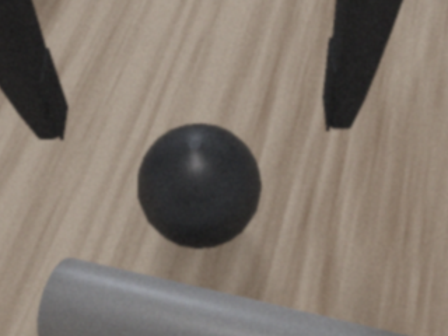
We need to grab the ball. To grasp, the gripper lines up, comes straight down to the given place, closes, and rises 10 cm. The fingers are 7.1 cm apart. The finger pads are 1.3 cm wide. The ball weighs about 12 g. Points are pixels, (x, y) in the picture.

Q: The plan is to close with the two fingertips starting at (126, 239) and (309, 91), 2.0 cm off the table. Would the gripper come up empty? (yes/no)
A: no
